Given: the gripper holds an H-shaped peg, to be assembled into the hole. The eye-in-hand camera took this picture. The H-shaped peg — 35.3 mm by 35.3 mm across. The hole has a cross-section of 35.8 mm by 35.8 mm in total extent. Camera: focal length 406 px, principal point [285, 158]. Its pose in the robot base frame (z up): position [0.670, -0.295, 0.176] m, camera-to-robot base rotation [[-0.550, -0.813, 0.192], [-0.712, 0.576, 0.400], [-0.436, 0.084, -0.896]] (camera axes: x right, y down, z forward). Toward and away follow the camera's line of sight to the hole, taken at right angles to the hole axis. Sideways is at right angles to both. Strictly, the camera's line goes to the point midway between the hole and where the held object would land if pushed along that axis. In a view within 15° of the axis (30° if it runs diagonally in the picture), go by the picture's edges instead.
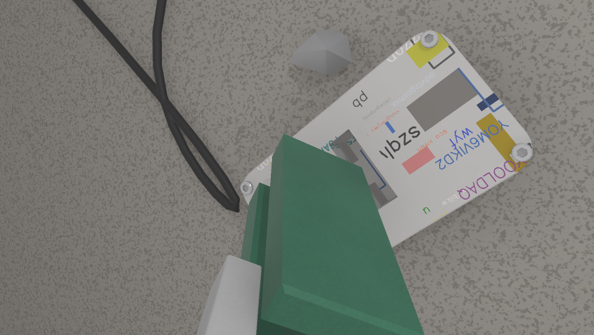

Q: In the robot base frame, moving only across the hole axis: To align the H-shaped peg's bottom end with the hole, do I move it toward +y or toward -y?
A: -y
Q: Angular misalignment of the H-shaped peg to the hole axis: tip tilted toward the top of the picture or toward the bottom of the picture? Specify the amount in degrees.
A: Up, 29°
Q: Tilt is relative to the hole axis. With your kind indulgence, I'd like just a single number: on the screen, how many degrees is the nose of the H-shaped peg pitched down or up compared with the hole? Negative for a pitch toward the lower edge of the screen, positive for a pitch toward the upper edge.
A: +29°
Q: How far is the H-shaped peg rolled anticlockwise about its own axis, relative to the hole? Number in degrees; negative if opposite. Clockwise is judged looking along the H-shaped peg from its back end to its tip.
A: +23
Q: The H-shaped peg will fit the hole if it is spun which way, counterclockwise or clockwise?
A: clockwise
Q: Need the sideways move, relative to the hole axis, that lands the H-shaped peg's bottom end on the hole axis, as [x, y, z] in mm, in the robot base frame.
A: [-8.1, -7.0, 0.0]
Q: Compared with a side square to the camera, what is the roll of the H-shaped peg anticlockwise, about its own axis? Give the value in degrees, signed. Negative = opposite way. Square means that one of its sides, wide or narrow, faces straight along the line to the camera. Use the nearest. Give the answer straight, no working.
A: -30
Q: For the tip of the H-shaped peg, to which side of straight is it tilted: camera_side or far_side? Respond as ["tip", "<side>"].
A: ["tip", "far_side"]
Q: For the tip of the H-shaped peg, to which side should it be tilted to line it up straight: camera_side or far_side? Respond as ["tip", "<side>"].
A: ["tip", "camera_side"]
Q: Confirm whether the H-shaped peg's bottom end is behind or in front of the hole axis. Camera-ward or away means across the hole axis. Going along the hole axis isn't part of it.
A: Behind
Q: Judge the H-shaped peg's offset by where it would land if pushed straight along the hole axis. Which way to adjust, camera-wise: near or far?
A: Near.
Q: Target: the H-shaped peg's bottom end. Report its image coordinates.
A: [304, 184]
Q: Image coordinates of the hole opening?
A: [340, 185]
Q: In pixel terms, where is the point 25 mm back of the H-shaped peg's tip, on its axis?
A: [306, 217]
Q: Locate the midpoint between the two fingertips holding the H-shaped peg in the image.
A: [311, 305]
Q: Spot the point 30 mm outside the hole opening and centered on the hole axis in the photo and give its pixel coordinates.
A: [316, 196]
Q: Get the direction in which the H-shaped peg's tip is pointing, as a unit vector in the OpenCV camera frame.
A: [0.00, -0.43, 0.90]
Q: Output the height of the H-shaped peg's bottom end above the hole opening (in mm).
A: 17.2 mm
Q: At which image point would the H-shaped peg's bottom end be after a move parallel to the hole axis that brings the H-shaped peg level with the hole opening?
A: [318, 178]
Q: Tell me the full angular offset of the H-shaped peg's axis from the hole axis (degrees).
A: 32°
